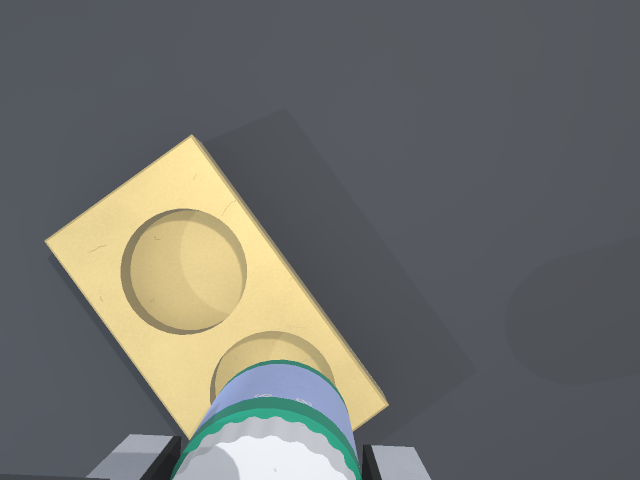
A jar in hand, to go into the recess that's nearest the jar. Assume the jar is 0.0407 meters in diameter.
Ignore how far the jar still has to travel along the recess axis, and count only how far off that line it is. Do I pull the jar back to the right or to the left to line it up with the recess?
left
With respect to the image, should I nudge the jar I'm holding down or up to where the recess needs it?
up
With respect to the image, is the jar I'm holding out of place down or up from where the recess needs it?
down
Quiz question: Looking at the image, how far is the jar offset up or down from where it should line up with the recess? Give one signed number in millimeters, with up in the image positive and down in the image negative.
-2 mm
